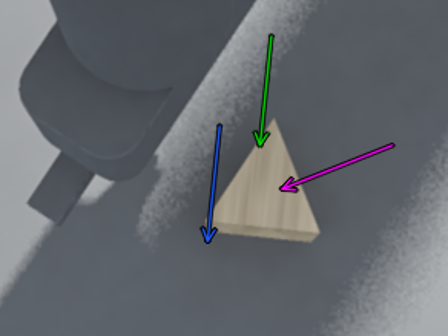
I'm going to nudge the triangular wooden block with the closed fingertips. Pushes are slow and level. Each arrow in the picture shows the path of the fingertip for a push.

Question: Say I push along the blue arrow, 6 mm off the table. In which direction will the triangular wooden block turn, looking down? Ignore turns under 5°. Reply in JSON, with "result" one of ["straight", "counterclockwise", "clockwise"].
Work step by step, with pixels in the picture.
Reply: The push goes from (219, 125) to (207, 241).
In the picture, it goes mostly down.
The center of mass is at (263, 196).
The push's line passes left of the center of mass.
Pushing down, left of the center of mass, turns it counterclockwise.
Answer: {"result": "counterclockwise"}
